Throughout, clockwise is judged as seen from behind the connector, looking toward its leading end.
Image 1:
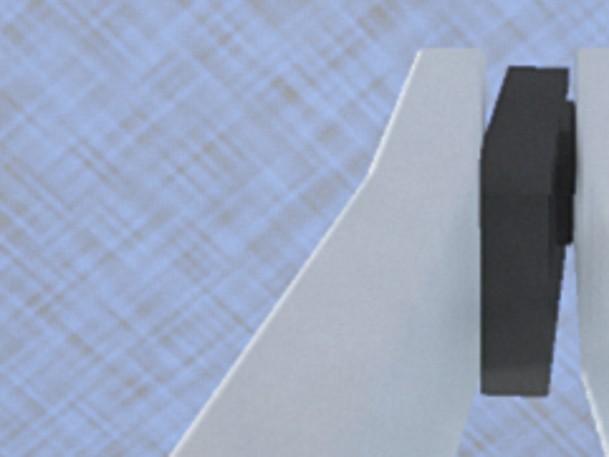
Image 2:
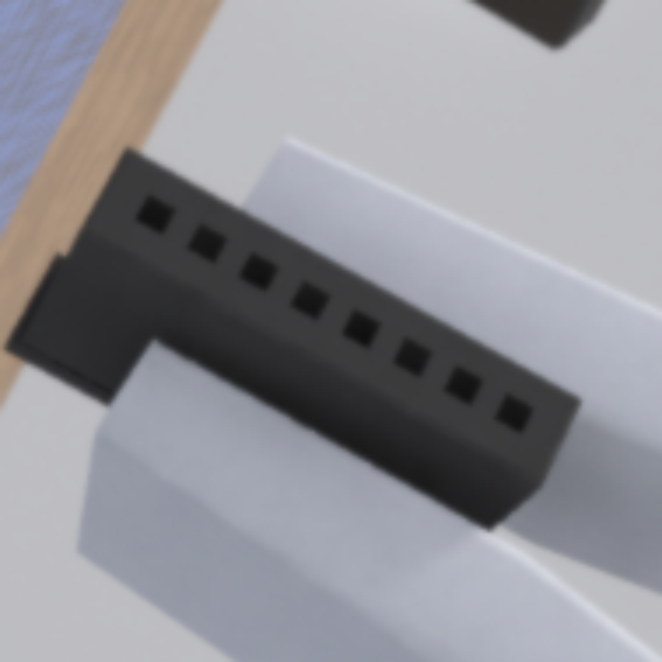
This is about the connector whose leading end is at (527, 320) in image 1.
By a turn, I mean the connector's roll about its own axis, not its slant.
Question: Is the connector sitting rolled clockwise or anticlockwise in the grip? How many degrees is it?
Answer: Clockwise, 4.4 deg

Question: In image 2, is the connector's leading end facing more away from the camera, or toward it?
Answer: Toward
